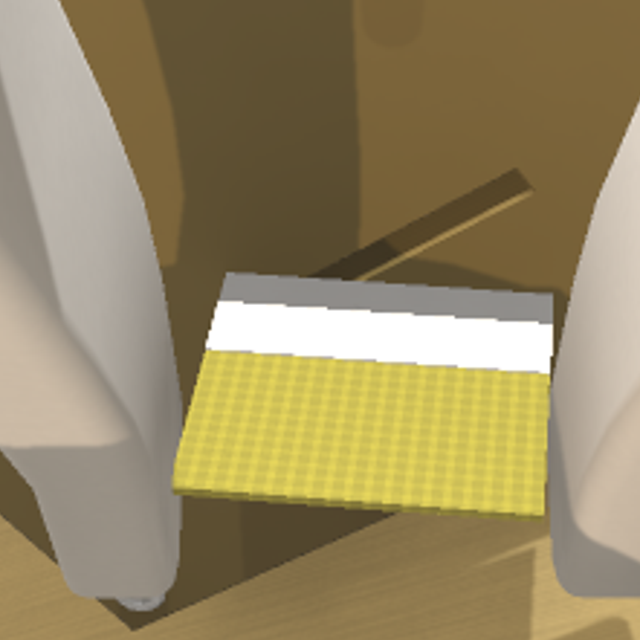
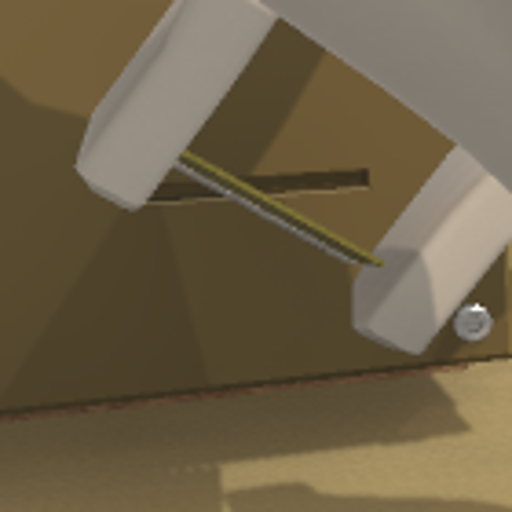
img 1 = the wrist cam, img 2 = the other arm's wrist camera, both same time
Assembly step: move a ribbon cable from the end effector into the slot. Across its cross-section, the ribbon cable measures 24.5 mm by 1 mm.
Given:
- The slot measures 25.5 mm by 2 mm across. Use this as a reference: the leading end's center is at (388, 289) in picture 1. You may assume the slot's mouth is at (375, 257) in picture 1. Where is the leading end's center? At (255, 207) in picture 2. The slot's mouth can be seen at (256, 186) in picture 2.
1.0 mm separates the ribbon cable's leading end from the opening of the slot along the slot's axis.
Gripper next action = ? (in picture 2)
Tilt the ribbon cable's back end 8 deg toward the bottom of the picture, pivoting on its leading end. Twist it 35 deg anticlockwise, as seen from its back end. Move the ribbon cable 2.4 mm toward the top of the picture. Then guide it straight in.

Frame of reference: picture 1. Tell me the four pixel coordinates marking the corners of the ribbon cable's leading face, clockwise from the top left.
(227, 272), (552, 294), (551, 305), (227, 283)

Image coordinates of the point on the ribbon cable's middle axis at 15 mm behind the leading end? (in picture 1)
(370, 407)

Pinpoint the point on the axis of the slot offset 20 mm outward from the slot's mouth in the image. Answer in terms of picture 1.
(366, 444)

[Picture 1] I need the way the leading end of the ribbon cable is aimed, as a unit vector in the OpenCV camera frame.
[0.11, -0.63, 0.77]

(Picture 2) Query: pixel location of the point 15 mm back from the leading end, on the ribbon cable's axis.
(270, 207)

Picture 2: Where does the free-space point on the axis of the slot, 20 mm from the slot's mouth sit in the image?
(275, 208)

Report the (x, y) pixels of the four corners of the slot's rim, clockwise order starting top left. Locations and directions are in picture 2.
(138, 186), (366, 170), (367, 187), (140, 203)

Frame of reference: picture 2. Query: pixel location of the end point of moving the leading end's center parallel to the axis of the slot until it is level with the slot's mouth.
(254, 206)

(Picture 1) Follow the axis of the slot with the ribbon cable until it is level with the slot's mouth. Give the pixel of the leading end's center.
(389, 280)

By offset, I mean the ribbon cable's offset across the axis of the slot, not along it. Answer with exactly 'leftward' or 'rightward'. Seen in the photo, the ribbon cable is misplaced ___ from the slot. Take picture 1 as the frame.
rightward

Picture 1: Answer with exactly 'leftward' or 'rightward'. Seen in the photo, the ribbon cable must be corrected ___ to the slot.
leftward

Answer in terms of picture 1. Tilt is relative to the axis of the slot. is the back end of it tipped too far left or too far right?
left

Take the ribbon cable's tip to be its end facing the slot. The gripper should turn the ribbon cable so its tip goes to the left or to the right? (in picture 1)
So the tip goes to the left.
